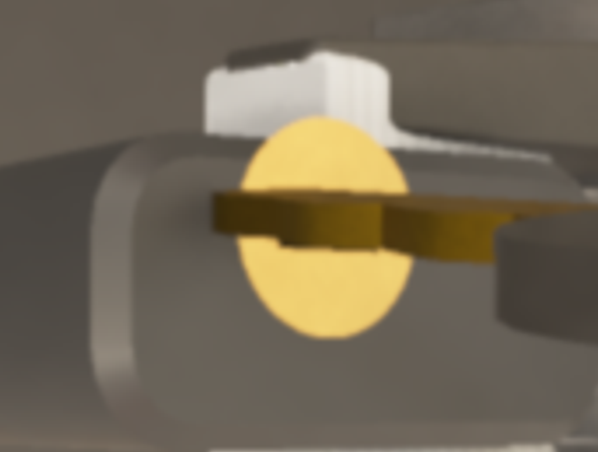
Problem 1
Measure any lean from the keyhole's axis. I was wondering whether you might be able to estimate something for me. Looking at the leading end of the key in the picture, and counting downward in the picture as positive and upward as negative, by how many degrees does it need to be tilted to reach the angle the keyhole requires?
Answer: +7°
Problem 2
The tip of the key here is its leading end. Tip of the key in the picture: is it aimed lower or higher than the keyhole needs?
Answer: higher
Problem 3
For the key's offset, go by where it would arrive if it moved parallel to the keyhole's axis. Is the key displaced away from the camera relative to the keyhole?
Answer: No
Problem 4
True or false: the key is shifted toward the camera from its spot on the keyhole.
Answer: True
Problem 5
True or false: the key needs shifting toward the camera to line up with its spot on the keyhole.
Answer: False
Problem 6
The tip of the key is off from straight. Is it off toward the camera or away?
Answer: away
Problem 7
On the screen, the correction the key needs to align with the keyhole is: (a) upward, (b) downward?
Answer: (b) downward
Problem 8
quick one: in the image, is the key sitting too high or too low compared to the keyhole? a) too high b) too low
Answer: a
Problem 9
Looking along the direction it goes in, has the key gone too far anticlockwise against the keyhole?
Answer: Yes
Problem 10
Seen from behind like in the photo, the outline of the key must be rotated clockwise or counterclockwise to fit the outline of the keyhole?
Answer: clockwise
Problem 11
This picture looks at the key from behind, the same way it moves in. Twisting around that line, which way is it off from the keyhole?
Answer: Counterclockwise.
